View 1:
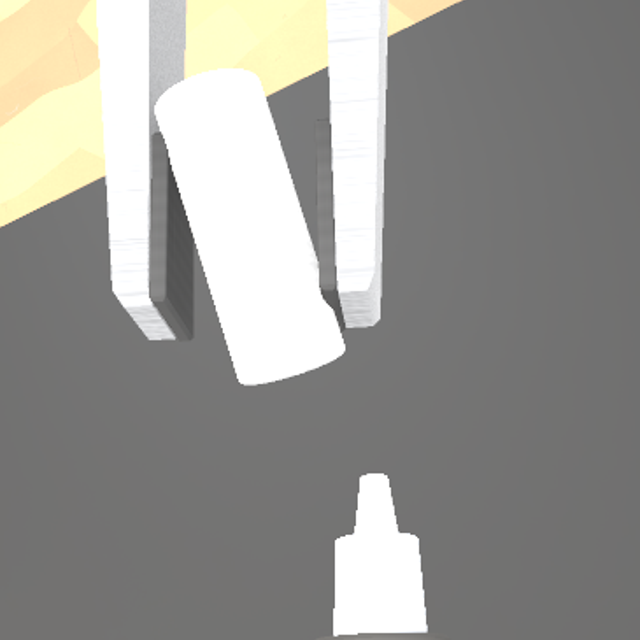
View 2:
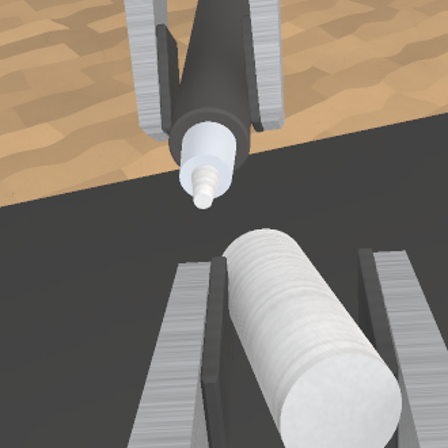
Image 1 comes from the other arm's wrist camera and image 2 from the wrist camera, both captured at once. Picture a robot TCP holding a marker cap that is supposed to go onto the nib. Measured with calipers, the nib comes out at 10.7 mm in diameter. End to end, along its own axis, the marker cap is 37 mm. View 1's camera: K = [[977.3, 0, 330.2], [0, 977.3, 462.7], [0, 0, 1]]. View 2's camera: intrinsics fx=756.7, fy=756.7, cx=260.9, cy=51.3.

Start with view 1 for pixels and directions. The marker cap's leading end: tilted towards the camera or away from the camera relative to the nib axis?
away
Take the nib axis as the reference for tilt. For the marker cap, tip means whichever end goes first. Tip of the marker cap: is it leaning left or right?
Right.
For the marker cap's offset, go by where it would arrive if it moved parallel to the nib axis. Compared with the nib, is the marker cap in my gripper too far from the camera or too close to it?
It's too far from the camera.
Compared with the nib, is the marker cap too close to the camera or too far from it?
Too far
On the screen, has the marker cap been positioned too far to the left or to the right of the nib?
It has been positioned too far to the left.
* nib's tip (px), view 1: (374, 477)
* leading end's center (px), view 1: (293, 367)
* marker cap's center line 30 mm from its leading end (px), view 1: (223, 146)
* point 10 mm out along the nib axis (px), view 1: (370, 397)
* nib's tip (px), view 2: (202, 201)
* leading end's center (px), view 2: (261, 271)
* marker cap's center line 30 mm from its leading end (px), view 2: (322, 380)
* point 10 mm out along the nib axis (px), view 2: (198, 236)
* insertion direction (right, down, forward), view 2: [0.00, -0.40, 0.92]
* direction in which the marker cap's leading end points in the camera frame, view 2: [-0.24, -0.15, 0.96]
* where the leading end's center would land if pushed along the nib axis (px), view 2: (260, 212)
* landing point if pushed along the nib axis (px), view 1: (295, 487)
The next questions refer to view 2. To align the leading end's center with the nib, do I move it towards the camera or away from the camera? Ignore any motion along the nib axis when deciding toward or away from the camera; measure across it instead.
towards
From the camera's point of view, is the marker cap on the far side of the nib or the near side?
The far side
